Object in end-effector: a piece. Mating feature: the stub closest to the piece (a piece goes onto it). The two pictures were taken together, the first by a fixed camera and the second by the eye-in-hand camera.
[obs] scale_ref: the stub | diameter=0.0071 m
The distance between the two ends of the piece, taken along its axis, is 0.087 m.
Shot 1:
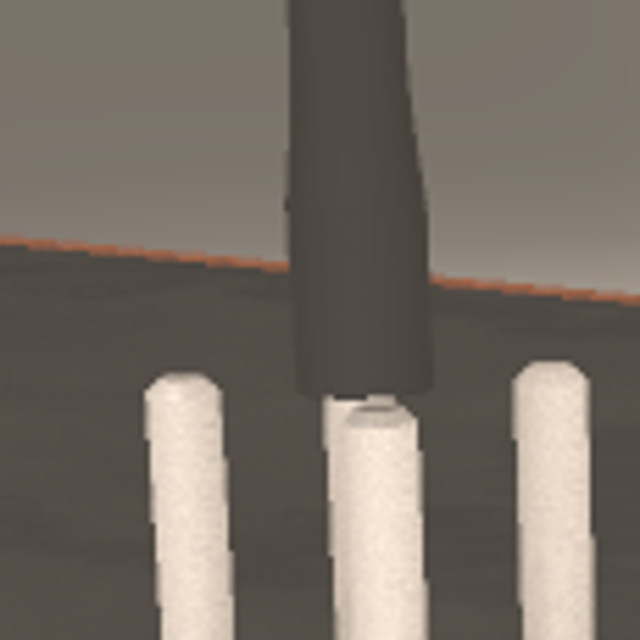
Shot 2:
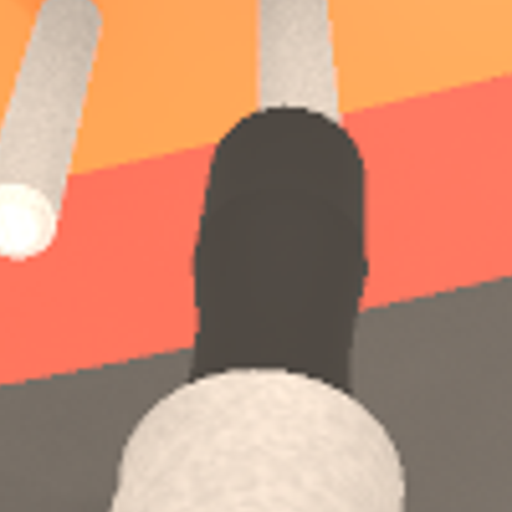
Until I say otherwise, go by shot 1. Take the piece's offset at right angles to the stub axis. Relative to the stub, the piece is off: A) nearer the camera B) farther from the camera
B
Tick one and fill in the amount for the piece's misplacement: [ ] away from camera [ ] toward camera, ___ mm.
Away from camera, 0.7 mm
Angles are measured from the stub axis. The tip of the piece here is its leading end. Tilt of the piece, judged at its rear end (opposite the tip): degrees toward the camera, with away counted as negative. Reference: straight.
-3.2°
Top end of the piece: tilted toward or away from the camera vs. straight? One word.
away
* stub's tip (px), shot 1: [378, 406]
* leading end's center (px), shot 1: [365, 390]
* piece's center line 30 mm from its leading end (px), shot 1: [348, 57]
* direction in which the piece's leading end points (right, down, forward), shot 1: [0.02, 0.95, 0.32]
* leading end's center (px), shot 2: [287, 177]
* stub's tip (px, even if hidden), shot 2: [301, 164]
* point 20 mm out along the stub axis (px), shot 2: [307, 277]
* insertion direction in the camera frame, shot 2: [0.03, -0.31, 0.95]
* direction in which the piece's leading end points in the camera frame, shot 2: [0.08, -0.29, 0.95]
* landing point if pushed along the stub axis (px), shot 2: [287, 170]
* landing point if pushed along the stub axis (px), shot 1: [366, 405]
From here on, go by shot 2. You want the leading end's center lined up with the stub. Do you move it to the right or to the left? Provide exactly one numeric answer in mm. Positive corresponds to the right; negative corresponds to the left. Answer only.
1.2
